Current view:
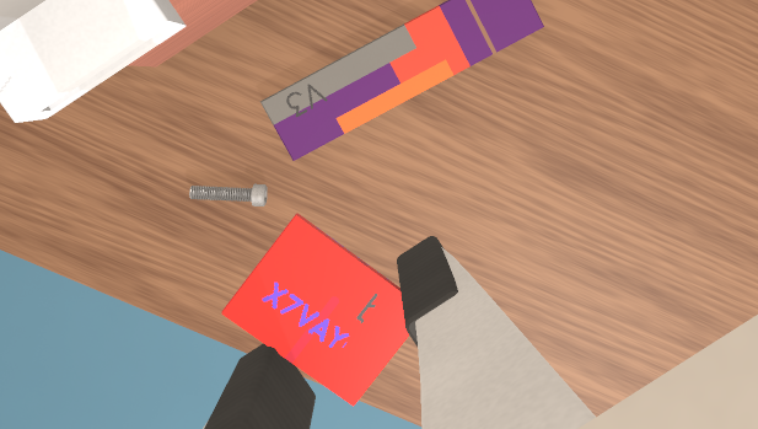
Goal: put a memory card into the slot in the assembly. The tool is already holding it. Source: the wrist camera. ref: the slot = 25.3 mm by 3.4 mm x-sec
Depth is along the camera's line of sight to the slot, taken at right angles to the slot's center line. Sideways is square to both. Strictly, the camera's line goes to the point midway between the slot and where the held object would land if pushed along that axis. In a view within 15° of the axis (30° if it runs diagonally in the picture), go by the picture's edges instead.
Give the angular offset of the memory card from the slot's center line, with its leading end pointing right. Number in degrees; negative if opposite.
-19

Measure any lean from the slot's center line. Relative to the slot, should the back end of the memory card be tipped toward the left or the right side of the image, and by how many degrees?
Toward the left side, 19 degrees

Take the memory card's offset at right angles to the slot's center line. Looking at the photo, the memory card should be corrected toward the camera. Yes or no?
Yes

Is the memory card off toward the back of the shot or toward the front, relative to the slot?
Toward the back

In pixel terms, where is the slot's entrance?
[103, 72]

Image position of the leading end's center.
[258, 262]

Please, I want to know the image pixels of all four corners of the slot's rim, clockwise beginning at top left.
[40, 111], [158, 32], [165, 34], [51, 110]

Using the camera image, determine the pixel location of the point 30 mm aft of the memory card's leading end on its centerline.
[382, 351]

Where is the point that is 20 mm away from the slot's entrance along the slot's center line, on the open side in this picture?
[168, 164]

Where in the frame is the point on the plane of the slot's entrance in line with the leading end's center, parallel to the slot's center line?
[122, 65]

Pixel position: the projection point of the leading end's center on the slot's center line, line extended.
[245, 274]
